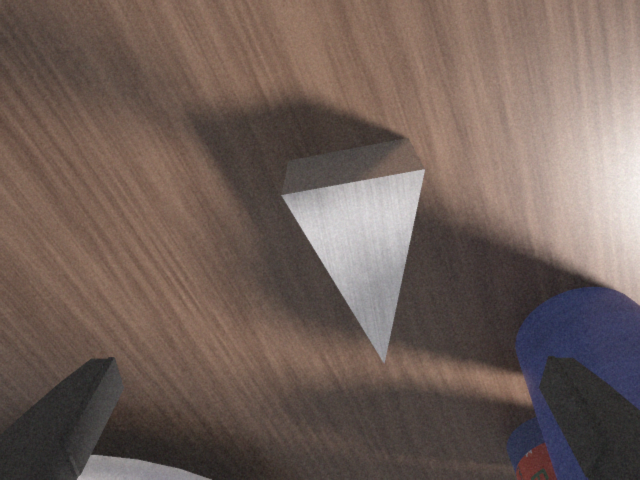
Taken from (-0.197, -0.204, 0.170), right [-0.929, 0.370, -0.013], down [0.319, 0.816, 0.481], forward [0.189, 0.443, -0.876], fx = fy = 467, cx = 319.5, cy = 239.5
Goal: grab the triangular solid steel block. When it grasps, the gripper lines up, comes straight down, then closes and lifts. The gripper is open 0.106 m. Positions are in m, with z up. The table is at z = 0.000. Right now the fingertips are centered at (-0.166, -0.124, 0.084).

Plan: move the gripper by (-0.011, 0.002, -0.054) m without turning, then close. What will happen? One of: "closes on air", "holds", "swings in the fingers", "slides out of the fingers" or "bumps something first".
holds

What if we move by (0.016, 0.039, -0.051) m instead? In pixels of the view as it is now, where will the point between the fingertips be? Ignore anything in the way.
(326, 355)

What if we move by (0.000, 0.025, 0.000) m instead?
(362, 434)
